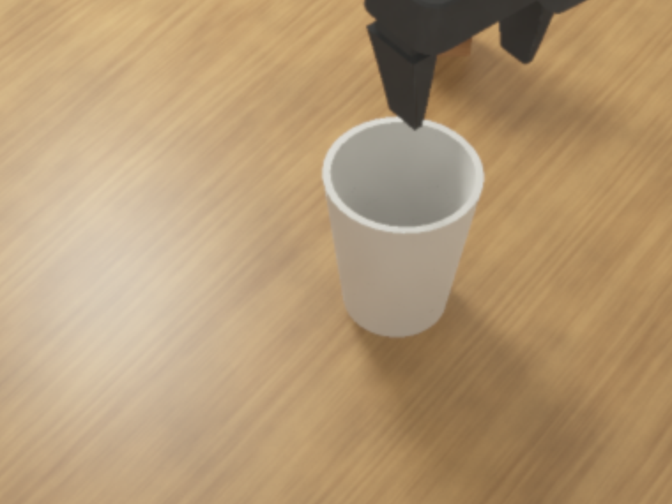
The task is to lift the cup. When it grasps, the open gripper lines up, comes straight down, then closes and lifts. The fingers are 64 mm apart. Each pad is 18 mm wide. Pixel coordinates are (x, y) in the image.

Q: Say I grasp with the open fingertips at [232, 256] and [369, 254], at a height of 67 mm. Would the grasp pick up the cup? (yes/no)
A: no
